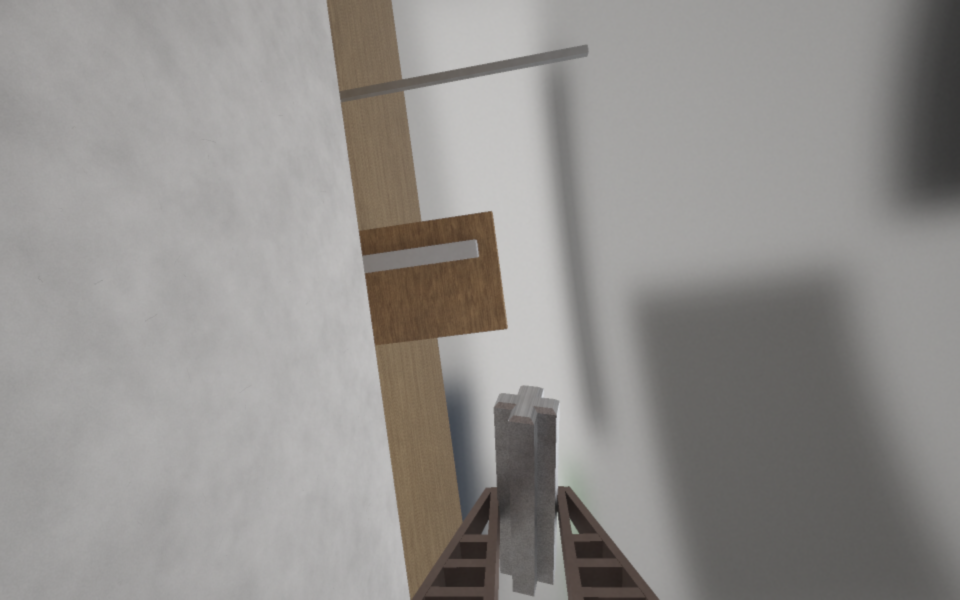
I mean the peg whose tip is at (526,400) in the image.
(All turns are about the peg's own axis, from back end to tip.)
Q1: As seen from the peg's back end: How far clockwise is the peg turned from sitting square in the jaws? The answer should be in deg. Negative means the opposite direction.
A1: -12
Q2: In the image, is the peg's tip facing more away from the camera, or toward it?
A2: Toward
